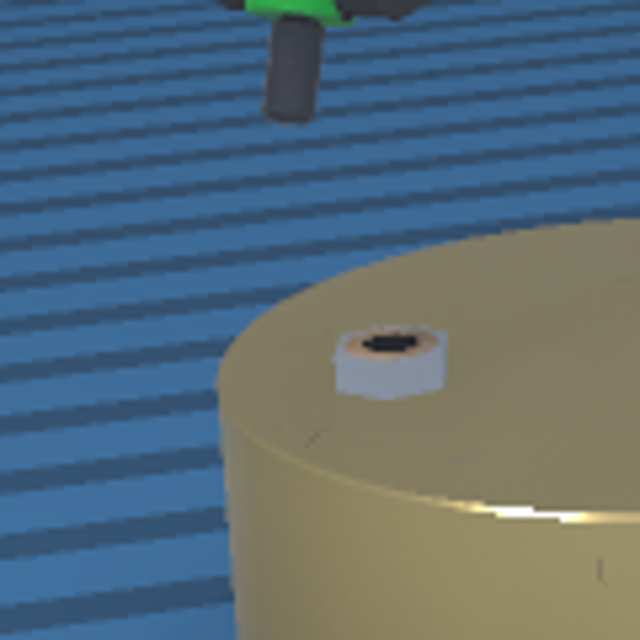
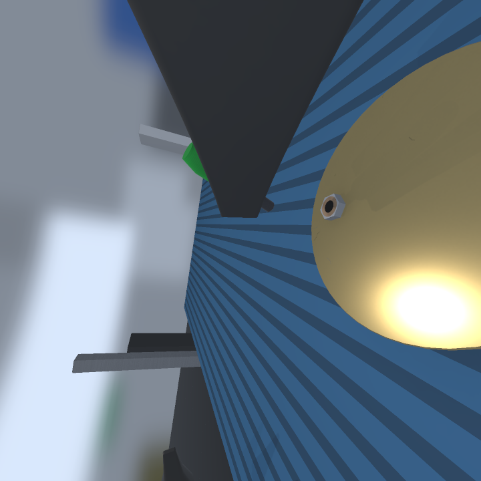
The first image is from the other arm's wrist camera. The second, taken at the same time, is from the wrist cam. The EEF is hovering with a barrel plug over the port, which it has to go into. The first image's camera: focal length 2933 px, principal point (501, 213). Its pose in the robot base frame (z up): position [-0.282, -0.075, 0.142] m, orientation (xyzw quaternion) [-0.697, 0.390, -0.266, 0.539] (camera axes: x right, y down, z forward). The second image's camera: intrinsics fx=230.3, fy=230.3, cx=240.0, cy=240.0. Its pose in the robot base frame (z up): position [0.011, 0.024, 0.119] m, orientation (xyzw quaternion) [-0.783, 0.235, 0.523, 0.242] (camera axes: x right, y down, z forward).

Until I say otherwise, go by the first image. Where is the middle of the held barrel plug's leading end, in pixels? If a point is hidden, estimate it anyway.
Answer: (287, 123)

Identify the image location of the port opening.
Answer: (391, 343)

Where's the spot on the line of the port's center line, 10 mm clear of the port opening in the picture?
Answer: (385, 254)

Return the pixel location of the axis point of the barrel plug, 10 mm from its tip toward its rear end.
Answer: (299, 27)

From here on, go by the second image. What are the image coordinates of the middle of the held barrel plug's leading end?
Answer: (271, 207)

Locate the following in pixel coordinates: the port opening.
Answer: (329, 206)

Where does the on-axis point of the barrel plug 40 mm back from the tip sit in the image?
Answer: (204, 162)

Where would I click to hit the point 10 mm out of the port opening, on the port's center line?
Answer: (312, 202)

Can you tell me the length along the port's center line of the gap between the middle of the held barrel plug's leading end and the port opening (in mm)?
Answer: 26.5 mm

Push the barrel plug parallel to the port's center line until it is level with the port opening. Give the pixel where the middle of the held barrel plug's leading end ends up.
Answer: (314, 216)

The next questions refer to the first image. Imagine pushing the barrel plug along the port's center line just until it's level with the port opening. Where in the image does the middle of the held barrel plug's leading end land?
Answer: (304, 368)

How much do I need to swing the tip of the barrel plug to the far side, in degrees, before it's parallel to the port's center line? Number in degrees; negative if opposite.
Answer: 18

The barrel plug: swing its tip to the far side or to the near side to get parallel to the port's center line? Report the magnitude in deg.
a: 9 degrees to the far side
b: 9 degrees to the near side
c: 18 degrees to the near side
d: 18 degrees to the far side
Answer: d

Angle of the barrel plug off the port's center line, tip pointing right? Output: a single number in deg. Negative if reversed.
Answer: -11

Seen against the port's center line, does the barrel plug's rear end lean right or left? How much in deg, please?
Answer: Right, 11 degrees

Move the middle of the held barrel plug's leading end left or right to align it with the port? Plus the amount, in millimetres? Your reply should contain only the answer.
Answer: Right, 9.3 mm

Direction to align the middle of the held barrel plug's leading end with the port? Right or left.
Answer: Right

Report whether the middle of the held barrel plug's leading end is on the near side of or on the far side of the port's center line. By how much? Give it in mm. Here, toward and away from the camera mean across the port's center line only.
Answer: Near side, 6.2 mm

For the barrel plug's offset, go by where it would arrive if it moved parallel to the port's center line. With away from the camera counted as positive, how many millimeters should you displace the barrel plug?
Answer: 6.2 mm

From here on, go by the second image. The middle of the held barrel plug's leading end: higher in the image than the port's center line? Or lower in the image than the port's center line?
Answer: Lower
